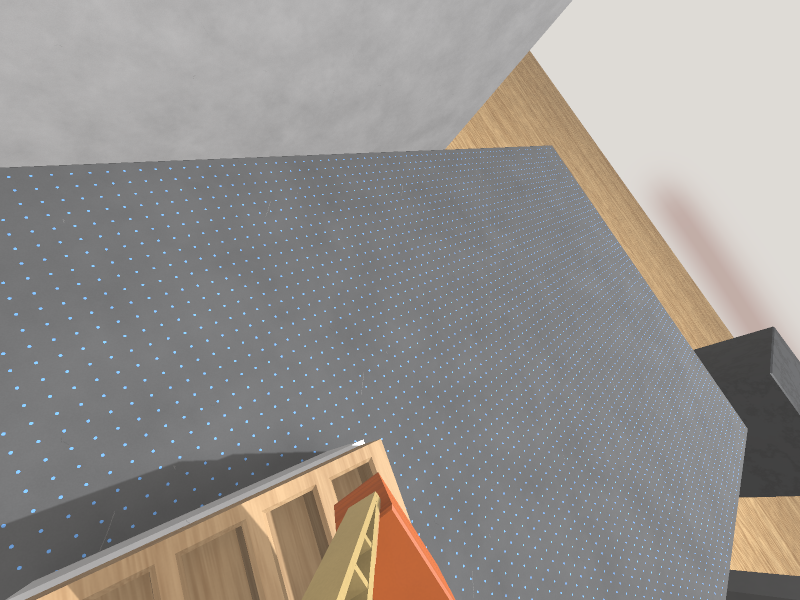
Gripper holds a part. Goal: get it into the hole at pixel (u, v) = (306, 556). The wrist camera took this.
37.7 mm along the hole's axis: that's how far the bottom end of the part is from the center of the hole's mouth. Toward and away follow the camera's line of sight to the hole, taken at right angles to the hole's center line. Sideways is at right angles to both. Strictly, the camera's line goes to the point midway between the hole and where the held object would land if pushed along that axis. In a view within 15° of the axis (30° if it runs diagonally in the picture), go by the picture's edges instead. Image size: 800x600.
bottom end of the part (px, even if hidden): (386, 534)
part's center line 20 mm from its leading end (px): (394, 560)
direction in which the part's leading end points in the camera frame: [-0.21, 0.11, 0.97]
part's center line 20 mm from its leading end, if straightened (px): (411, 536)
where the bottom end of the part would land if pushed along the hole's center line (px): (349, 531)
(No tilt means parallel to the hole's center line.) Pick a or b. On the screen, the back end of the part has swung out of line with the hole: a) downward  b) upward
a
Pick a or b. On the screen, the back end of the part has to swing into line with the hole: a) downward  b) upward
b
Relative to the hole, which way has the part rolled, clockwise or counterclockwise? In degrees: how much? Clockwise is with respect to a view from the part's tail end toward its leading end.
16.4 degrees counterclockwise
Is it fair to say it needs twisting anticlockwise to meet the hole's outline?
No
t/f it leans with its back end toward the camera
true
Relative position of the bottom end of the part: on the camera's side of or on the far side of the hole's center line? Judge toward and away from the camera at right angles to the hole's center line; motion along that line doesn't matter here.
far side
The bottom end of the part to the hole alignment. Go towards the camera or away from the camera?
towards
